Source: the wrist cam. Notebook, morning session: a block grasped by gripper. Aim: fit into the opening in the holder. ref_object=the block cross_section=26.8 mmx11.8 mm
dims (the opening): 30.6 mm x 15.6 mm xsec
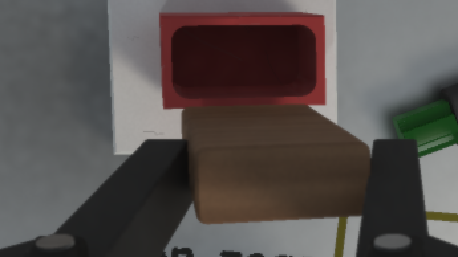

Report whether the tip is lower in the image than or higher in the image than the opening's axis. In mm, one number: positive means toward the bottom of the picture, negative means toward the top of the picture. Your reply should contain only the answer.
15
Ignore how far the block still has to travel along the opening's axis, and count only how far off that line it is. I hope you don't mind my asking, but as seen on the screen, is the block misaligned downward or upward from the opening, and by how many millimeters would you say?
Downward, 15 mm
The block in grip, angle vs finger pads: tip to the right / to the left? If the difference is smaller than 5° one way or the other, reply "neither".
Left
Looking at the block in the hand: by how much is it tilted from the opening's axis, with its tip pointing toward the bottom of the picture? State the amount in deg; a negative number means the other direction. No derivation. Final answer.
0
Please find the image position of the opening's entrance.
(245, 61)
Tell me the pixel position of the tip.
(247, 133)
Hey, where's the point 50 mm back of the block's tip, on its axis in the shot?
(274, 169)
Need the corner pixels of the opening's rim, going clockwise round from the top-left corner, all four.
(170, 25), (315, 24), (316, 96), (172, 99)
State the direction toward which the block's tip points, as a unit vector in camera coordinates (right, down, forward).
[-0.25, -0.13, 0.96]
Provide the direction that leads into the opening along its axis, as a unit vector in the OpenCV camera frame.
[-0.24, -0.13, 0.96]
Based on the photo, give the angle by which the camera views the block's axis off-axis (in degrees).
9°
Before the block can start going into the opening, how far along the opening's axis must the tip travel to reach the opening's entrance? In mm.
Hard to tell when looking along the axis: probably 0 to 21 mm. A look from the side would help.
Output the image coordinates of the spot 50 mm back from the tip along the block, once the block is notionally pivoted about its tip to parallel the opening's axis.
(272, 171)
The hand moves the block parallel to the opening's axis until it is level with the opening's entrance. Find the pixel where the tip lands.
(244, 129)
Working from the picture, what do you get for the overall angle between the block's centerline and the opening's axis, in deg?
1°
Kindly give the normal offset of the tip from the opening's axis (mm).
15 mm
